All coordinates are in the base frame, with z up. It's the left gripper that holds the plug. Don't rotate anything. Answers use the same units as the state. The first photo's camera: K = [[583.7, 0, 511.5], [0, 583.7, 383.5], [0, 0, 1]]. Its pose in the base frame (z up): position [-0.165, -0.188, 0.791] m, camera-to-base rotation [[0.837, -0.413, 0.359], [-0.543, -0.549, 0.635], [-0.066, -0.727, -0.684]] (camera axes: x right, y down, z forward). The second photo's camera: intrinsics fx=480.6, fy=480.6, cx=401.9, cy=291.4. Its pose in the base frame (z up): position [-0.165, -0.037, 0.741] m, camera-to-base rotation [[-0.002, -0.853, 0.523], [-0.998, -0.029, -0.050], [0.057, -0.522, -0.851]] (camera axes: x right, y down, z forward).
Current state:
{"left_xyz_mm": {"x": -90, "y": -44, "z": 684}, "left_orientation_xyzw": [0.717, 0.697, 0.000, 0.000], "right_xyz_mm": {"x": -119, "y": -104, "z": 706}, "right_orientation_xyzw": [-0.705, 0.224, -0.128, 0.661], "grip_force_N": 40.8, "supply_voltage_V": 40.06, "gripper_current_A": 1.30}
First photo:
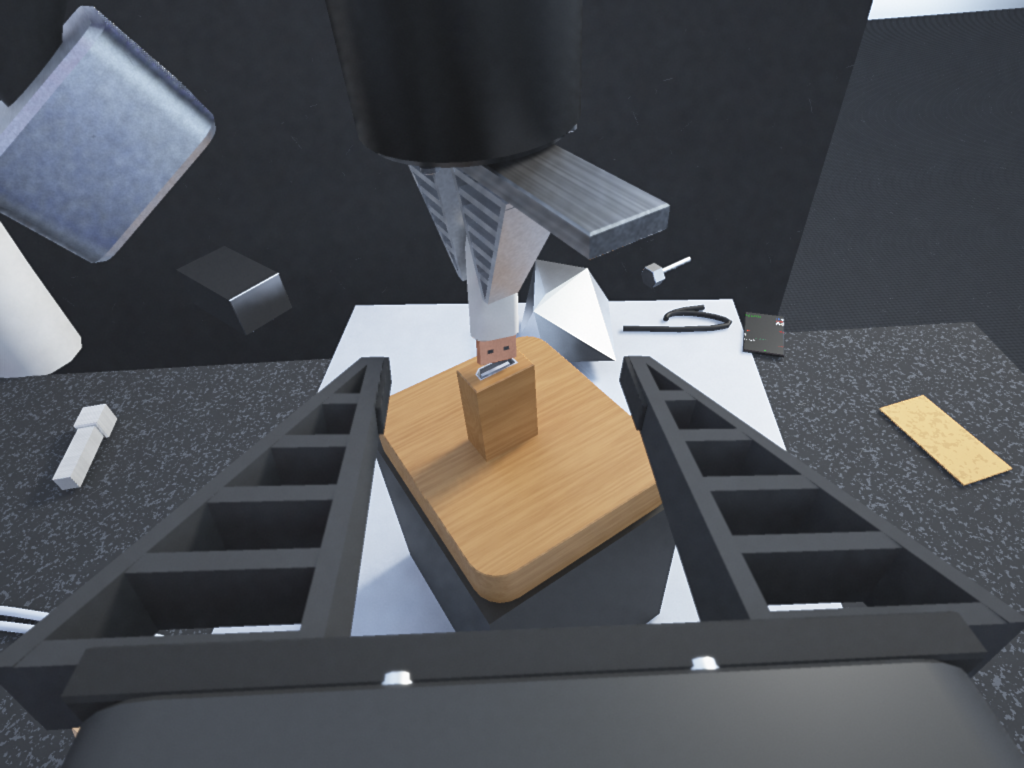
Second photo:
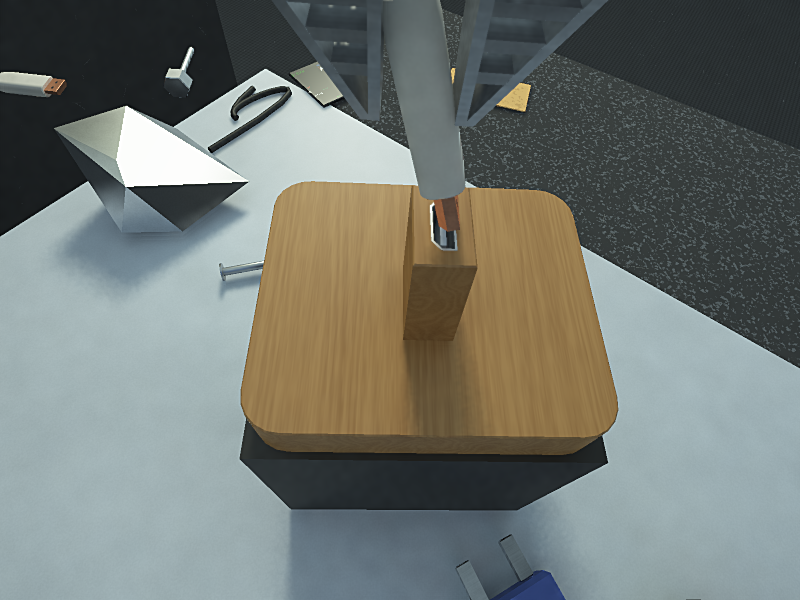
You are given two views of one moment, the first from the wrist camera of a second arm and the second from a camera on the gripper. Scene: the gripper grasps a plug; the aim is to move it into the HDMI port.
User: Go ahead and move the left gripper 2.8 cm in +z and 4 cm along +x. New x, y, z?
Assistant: {"x": -50, "y": -44, "z": 712}
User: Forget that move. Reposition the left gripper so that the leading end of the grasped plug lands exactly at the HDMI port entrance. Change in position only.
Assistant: {"x": 0, "y": 1, "z": -4}
